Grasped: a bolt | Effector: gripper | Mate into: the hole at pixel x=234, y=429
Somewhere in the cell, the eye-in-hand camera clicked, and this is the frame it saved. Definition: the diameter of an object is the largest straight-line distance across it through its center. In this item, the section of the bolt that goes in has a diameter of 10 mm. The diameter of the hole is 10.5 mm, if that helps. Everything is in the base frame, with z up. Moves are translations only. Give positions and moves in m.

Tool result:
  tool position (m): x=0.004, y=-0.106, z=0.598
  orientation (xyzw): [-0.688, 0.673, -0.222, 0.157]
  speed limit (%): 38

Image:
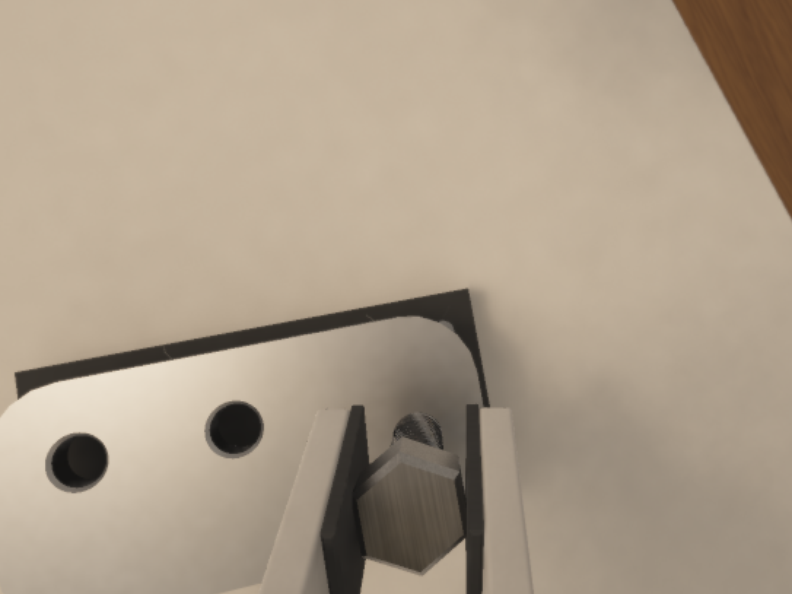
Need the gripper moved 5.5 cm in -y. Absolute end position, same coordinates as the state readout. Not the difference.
x=0.004, y=-0.161, z=0.598
